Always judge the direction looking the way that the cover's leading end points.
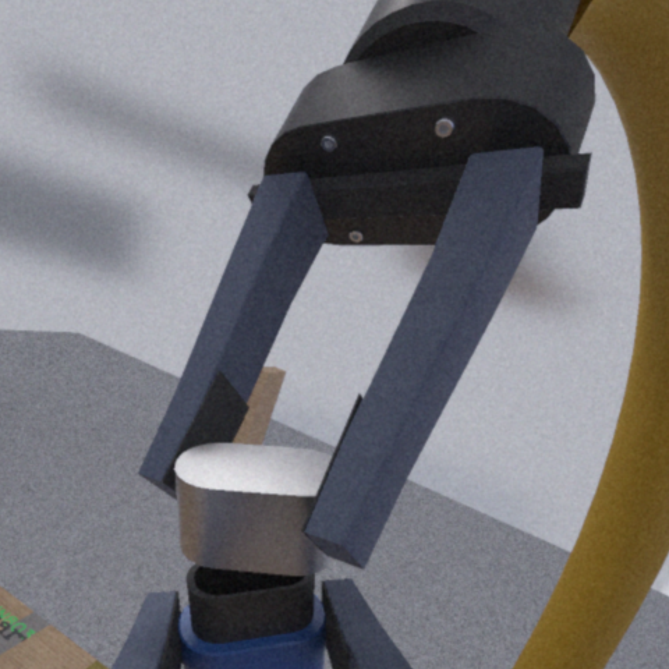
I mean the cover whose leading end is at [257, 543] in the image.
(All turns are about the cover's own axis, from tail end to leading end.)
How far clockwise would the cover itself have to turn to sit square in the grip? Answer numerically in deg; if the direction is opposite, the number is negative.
29
